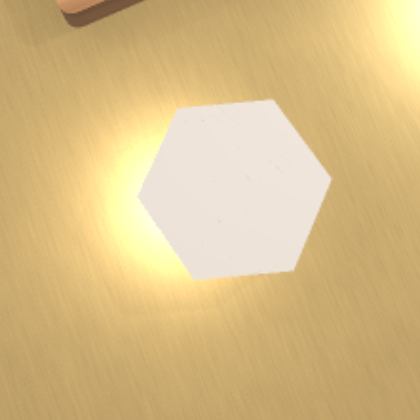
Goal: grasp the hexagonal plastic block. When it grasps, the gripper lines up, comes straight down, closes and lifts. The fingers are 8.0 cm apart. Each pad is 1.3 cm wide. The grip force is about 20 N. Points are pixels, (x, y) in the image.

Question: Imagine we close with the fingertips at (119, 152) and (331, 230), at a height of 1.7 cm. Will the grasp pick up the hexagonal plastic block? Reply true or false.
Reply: true
